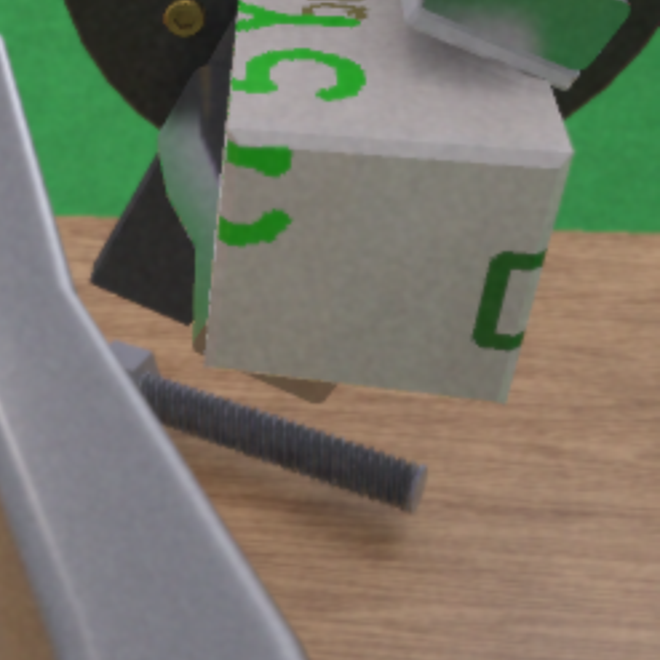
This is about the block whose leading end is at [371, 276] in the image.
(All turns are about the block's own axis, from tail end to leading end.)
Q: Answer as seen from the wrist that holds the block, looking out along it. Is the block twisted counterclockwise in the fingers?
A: no

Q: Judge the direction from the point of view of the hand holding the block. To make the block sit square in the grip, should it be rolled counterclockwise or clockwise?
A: counterclockwise

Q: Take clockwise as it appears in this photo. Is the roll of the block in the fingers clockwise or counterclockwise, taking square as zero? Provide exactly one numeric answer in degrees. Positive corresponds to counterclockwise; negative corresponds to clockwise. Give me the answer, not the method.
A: 22
